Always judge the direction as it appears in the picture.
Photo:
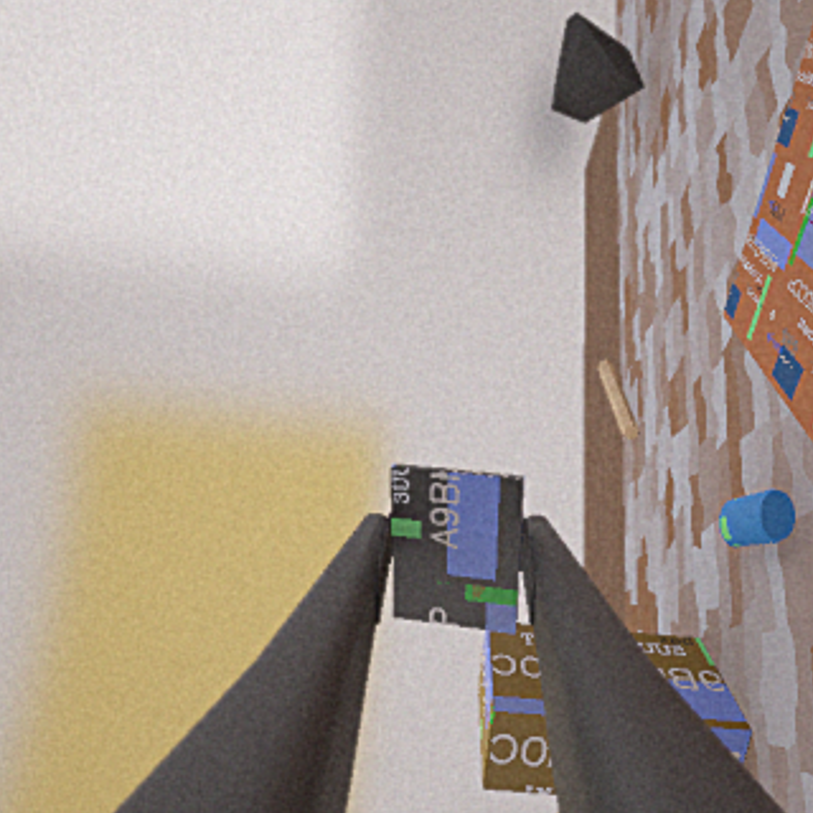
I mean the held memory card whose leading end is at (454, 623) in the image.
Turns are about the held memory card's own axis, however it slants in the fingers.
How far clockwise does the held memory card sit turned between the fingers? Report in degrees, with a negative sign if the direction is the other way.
11
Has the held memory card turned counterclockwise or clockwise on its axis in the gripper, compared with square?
Clockwise
